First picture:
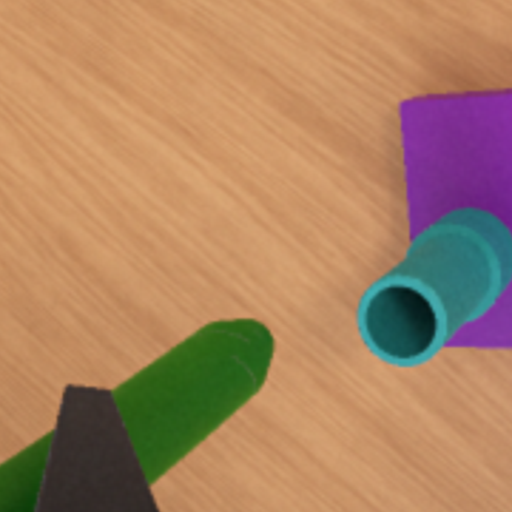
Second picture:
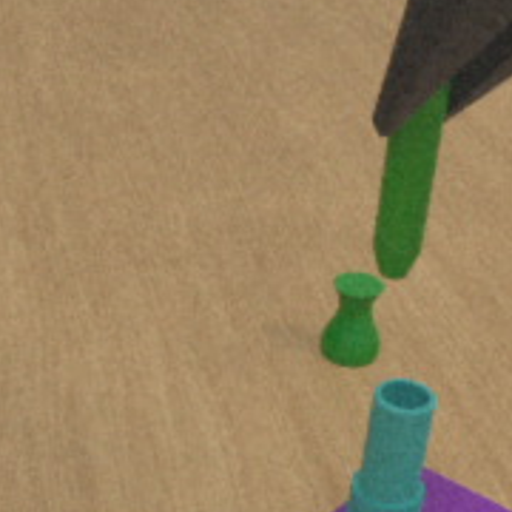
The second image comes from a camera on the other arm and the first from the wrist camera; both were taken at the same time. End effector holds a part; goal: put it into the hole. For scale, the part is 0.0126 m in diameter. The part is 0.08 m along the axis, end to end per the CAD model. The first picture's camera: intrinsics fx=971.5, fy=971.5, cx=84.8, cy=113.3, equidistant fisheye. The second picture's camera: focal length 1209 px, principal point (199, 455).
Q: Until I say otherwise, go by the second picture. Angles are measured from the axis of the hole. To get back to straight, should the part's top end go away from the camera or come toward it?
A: Away
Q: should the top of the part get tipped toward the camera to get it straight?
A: no
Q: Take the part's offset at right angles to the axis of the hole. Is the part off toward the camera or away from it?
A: away
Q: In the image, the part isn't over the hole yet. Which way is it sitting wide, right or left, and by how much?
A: Left, 8.8 mm
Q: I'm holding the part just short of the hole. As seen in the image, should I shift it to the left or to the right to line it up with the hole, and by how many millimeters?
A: To the right, 8.8 mm
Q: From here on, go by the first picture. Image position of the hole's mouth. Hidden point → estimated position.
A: (400, 322)
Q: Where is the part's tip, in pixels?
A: (251, 342)
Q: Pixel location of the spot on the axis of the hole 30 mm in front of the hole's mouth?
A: (331, 384)
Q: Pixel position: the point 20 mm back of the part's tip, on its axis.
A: (184, 395)
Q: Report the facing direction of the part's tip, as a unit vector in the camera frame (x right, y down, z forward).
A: [0.59, -0.17, 0.79]
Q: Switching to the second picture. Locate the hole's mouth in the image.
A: (405, 395)
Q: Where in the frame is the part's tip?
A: (392, 271)
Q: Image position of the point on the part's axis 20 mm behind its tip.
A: (403, 202)
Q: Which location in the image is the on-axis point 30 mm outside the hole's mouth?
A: (423, 296)
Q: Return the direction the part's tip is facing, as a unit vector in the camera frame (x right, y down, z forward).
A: [-0.03, 0.76, 0.64]
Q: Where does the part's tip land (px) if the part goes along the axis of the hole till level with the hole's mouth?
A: (376, 367)
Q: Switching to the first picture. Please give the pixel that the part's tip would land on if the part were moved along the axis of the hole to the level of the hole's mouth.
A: (330, 288)
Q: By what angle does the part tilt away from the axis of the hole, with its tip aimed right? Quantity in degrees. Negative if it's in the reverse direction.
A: -1
